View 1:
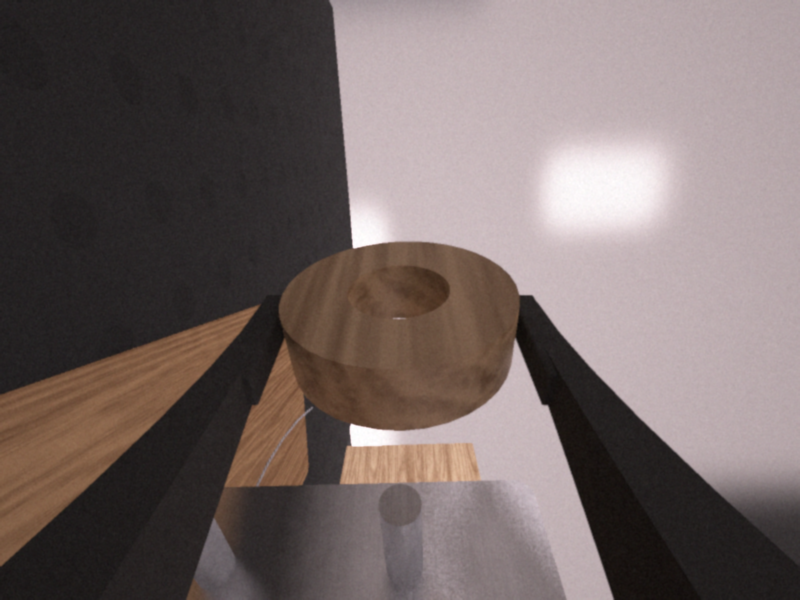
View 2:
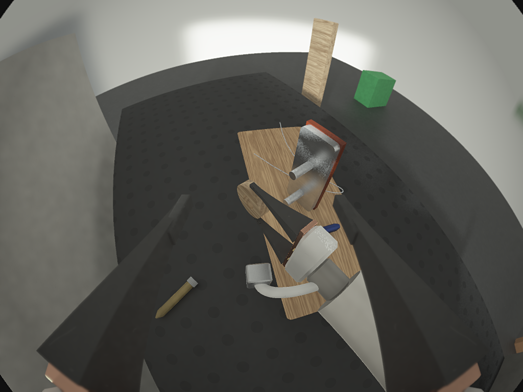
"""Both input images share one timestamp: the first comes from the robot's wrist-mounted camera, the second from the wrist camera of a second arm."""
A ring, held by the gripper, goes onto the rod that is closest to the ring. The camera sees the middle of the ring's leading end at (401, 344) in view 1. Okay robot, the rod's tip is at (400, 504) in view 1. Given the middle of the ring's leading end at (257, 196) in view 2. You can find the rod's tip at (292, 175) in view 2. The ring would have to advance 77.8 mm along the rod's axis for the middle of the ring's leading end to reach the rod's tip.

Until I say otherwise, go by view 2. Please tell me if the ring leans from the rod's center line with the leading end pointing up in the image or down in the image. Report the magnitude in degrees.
0 deg
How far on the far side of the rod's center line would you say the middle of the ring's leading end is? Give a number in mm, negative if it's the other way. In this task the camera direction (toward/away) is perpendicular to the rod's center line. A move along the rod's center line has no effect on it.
-3.2
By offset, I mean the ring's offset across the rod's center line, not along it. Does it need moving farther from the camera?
Yes.
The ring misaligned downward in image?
No
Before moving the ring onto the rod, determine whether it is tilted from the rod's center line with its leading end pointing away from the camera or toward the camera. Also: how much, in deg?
0 deg
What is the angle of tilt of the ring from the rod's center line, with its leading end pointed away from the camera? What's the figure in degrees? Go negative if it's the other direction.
0
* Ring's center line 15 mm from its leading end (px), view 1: (399, 299)
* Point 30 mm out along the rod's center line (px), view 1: (396, 454)
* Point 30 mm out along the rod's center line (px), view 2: (279, 183)
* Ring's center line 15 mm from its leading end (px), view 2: (249, 201)
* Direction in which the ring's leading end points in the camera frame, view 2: [0.77, -0.49, 0.40]
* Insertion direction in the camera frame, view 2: [0.77, -0.49, 0.40]
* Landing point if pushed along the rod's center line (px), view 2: (292, 174)
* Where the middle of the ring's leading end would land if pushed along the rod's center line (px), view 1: (409, 503)
